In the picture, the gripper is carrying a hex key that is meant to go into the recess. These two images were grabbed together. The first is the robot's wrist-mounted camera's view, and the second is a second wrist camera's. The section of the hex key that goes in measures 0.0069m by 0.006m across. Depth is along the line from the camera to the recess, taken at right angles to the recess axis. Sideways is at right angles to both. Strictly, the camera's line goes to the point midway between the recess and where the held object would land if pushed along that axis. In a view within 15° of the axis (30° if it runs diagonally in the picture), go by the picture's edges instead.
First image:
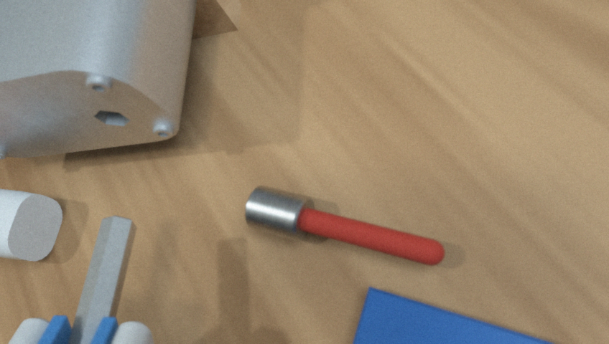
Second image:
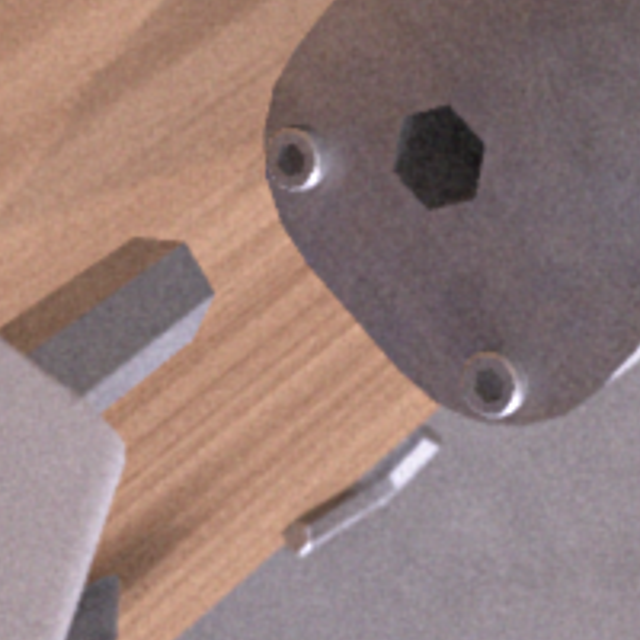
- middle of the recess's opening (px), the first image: (112, 118)
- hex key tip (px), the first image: (120, 221)
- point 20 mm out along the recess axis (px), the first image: (95, 205)
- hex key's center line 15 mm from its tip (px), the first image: (101, 294)
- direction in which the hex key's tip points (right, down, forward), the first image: [0.05, -0.87, 0.50]
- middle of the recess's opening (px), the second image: (438, 157)
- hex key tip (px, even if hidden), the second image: (167, 284)
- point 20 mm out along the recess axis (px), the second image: (270, 229)
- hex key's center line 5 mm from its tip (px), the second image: (118, 321)
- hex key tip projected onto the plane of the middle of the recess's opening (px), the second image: (376, 193)
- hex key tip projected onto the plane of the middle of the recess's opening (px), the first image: (138, 118)
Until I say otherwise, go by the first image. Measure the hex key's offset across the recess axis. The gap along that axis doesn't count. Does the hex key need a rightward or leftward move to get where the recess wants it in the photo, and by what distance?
Leftward, 5.2 mm
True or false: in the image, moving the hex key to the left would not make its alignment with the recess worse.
True
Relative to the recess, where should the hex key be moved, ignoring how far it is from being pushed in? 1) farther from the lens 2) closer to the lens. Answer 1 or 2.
1
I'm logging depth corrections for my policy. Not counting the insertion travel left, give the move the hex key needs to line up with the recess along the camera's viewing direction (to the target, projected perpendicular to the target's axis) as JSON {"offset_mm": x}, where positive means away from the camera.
{"offset_mm": 2.4}
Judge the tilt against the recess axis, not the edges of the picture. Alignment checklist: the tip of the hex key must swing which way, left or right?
left
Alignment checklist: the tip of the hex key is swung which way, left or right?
right
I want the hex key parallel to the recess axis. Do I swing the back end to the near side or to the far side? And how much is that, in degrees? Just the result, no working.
8 degrees to the far side
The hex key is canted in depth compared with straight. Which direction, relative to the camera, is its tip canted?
Away from the camera
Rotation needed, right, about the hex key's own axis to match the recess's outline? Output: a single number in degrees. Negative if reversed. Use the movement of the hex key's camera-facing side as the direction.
-19
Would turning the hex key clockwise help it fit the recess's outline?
No.
